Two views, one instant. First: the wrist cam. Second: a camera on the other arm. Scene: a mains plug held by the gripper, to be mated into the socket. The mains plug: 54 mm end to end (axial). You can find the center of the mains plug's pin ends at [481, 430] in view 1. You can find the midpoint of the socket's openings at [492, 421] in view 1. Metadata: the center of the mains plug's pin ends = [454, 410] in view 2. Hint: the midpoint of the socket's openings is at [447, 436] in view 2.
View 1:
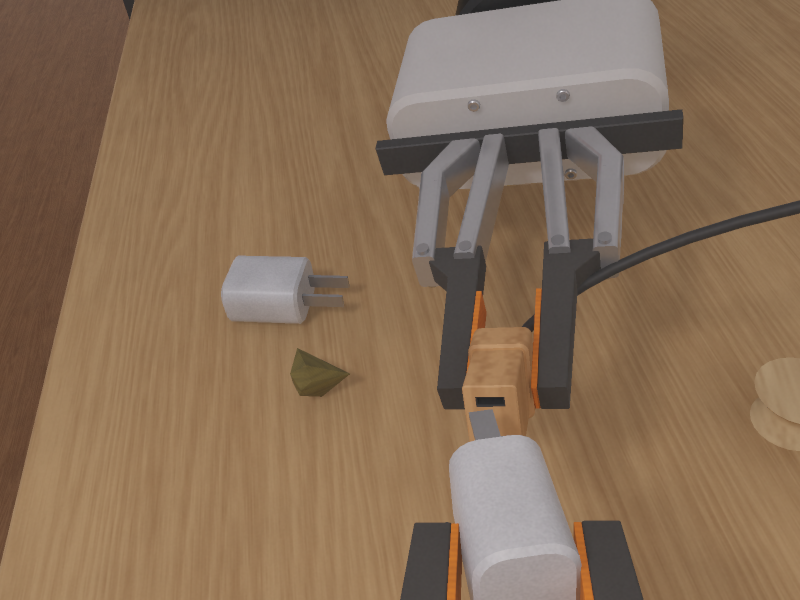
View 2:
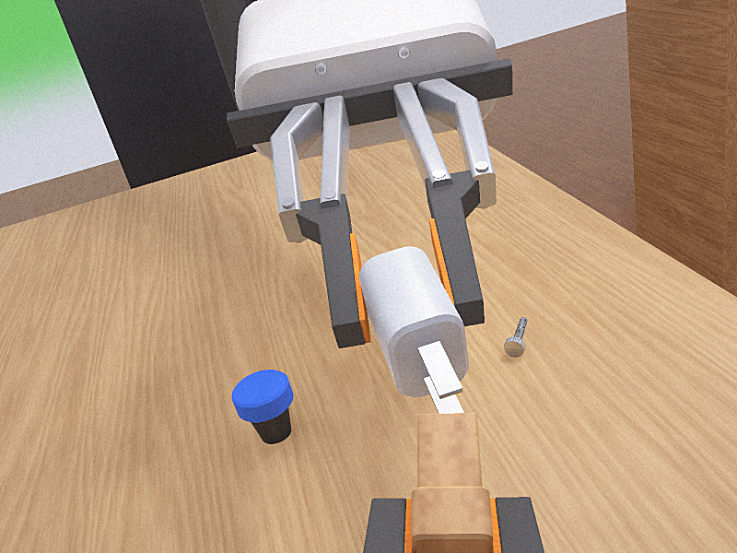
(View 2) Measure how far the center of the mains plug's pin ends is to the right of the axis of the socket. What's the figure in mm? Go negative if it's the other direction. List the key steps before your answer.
Tip at [454, 410], socket at [447, 436]
Gap along the axis ≈ 6.7 mm
Pushed straight in, it lands at [455, 432]
Its miss has a component of 7.6 px right
Scale that way ≈ 3.92 px/mm
Offset = 7.6 / 3.92 = 1.9 mm
So: 1.9
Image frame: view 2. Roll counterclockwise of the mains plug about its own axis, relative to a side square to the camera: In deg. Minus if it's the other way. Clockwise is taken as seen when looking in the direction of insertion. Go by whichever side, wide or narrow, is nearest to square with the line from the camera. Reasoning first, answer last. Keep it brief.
Across its tip, its midline runs from [442, 413] to [465, 406]
Square to the camera, that would run from [443, 415] to [465, 405]
So it's rolled about 10° counterclockwise
So: 10
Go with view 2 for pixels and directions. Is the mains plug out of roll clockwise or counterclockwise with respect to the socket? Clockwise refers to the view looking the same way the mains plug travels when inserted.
clockwise
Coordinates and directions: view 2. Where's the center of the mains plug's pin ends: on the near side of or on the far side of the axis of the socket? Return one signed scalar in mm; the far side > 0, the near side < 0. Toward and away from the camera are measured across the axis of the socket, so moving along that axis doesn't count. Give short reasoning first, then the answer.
View 2: tip at [454, 410], socket at [447, 436]
View 1: tip at [481, 430], socket at [492, 421]
Let g be the gap along the axis, d the offset away from view 2's camera, and s the offset to the right in view 2
s ≈ 1.9 mm
In view 2 it looks 6.6 mm out along the axis: 0.87 g - 0.5 d = 6.6
In view 1 it looks 3.0 mm out along the axis: 0.58 g + 0.78 d + 0.23 s = 3.0
Solving: g = 6.6 mm, d = -1.6 mm
So: -1.6
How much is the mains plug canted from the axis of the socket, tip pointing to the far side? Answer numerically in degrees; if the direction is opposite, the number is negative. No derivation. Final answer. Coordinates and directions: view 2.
-8
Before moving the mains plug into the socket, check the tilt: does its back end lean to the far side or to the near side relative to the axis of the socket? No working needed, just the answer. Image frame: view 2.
far side
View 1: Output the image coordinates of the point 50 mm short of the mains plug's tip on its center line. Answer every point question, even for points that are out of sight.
[524, 585]
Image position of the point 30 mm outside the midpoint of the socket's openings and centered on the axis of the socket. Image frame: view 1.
[476, 492]
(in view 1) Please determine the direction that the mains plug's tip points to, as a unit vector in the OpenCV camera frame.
[-0.09, -0.51, 0.86]
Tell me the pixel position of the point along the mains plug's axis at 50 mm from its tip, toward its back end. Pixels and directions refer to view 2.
[399, 292]
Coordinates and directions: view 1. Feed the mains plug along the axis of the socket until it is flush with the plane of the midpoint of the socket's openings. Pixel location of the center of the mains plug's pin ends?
[485, 416]
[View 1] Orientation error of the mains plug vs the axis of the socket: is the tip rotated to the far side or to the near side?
near side
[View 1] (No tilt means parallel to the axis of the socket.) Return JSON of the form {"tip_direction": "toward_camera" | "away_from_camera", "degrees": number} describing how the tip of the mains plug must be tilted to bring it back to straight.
{"tip_direction": "away_from_camera", "degrees": 2}
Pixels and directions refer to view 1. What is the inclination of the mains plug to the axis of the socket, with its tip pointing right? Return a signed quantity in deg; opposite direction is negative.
-19
